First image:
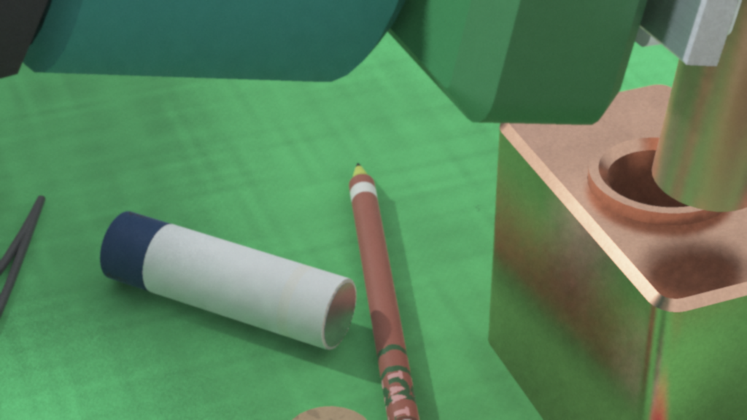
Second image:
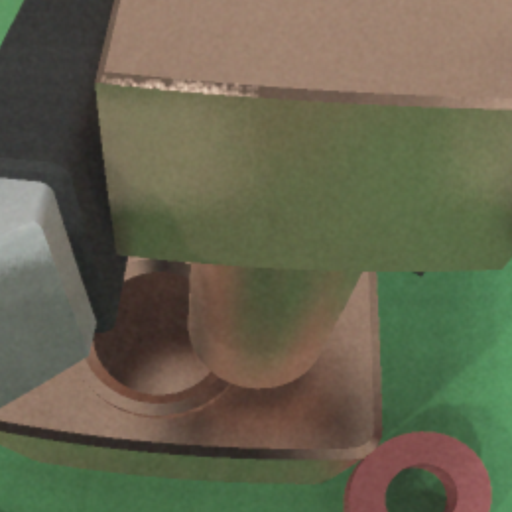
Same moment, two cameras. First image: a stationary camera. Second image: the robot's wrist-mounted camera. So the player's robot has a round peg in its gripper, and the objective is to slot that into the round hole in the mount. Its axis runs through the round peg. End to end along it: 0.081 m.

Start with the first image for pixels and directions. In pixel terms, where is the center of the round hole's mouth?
(662, 171)

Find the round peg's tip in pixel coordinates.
(706, 179)

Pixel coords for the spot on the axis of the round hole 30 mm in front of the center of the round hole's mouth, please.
(677, 47)

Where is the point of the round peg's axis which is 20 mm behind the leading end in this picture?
(728, 95)

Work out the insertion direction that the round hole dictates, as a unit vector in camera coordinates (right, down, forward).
[0.00, 0.82, 0.57]

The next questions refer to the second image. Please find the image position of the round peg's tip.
(257, 324)

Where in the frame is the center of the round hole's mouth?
(157, 328)

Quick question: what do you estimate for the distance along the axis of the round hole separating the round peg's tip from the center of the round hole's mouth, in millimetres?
8.6

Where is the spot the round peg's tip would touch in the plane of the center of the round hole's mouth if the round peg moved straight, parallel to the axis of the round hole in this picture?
(256, 338)

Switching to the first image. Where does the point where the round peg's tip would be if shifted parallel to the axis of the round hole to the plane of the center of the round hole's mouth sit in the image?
(701, 214)

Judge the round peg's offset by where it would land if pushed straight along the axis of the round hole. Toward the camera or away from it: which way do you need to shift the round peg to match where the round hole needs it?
Away

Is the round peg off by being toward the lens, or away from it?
Toward the lens, 14.3 mm.

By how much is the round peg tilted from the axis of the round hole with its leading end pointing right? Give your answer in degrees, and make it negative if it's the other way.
-6

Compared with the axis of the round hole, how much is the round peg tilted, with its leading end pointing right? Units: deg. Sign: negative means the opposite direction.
-6

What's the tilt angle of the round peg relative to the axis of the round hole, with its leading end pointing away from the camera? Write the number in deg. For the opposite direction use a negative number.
0

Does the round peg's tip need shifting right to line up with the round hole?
no

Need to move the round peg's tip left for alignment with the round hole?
yes

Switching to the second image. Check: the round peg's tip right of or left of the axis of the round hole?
right

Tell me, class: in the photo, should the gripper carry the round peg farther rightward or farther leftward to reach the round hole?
It should carry it farther leftward.

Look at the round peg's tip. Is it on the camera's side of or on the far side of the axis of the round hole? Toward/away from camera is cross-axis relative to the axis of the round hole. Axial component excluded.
camera's side
